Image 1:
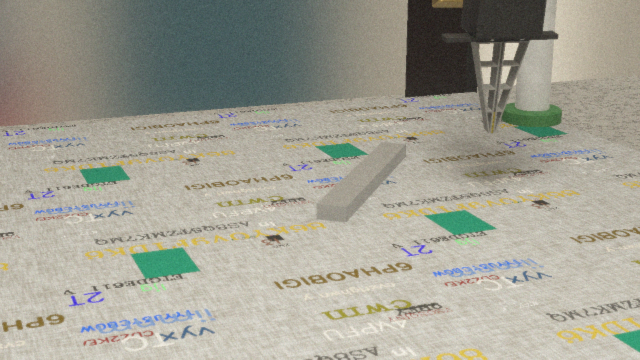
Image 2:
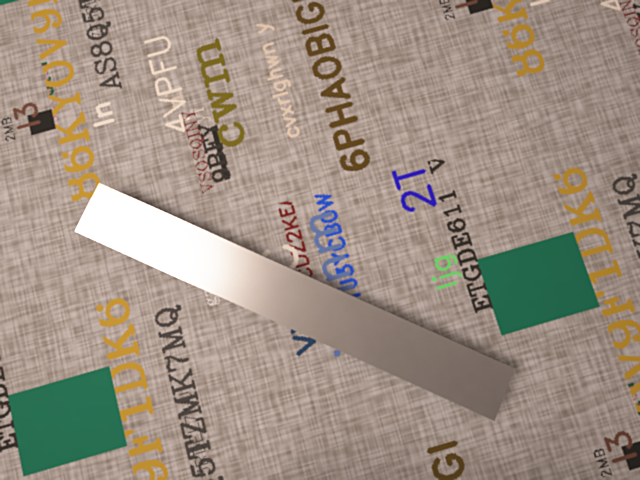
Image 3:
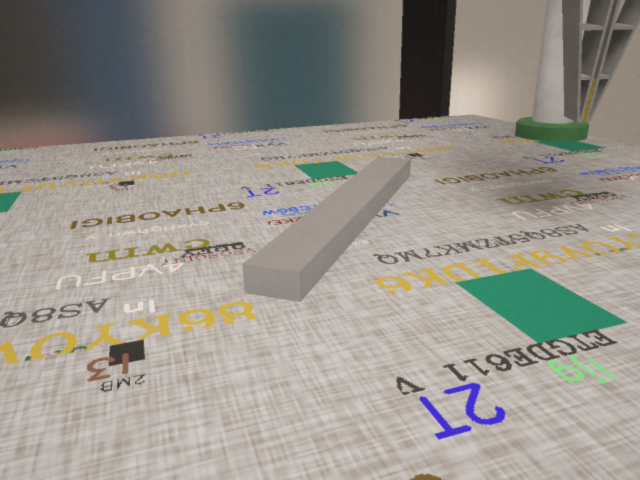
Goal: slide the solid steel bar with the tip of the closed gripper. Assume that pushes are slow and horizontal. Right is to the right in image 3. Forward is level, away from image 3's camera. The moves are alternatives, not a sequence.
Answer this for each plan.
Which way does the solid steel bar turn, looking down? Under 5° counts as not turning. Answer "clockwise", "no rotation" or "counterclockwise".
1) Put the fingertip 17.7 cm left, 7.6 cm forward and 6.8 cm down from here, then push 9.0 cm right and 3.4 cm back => counterclockwise
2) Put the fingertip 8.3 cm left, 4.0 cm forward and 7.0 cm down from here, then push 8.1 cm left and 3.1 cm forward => clockwise
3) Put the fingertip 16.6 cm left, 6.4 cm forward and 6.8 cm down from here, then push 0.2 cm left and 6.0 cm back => no rotation
